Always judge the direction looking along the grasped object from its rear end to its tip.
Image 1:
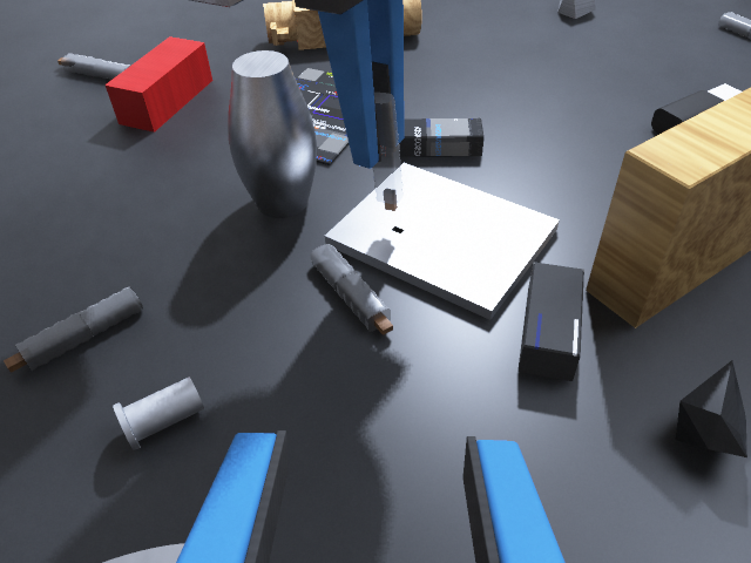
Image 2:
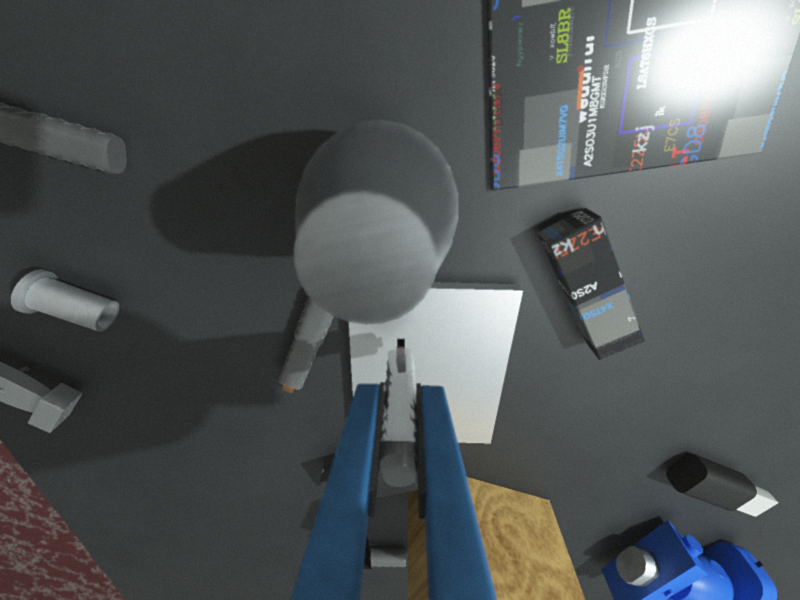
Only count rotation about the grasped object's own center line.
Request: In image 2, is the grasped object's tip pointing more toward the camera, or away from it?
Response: Away
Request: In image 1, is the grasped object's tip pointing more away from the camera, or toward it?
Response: Away
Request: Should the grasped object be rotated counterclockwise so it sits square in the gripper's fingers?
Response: No
